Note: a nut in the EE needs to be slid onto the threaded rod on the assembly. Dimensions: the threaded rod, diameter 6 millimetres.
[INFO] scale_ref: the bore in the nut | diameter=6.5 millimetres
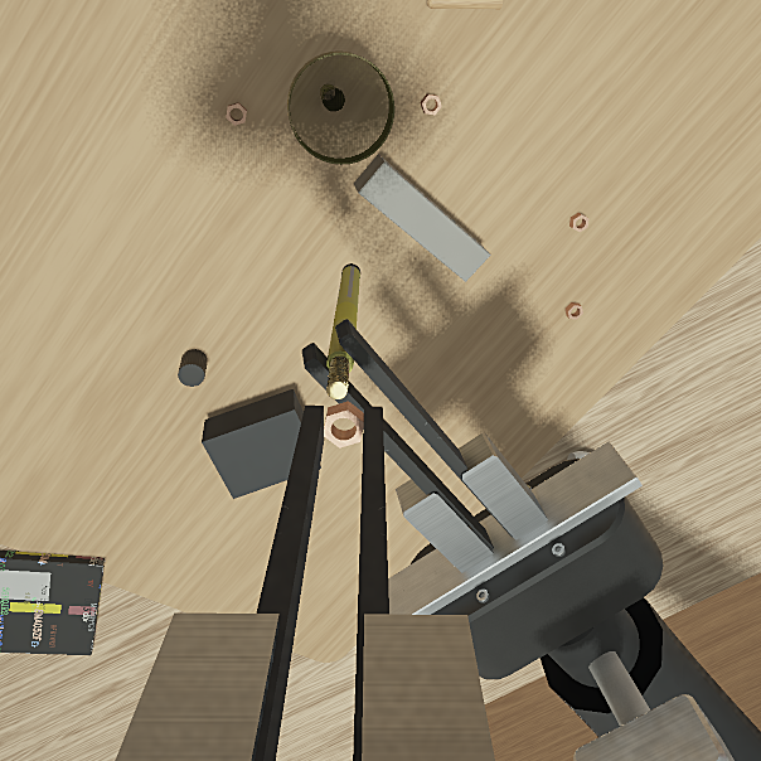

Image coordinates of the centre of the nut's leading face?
(344, 419)
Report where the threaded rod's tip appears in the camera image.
(337, 390)
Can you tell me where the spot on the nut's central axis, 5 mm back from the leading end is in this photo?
(343, 429)
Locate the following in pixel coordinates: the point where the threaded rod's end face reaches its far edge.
(336, 400)
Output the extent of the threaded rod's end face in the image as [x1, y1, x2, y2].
[326, 381, 347, 400]
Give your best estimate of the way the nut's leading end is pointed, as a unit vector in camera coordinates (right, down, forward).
[-0.02, -0.35, 0.94]
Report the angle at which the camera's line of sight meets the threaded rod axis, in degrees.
26.7 deg
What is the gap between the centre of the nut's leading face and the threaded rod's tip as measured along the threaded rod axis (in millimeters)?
11.5 mm
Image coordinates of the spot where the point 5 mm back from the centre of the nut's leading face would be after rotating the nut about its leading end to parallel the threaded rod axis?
(343, 429)
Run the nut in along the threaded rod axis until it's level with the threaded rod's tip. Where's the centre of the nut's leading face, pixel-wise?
(346, 398)
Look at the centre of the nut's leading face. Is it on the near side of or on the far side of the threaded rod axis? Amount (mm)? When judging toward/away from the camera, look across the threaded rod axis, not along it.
far side, 2.2 mm
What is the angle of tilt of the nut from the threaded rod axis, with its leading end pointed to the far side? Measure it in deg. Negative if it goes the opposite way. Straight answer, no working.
-0.1
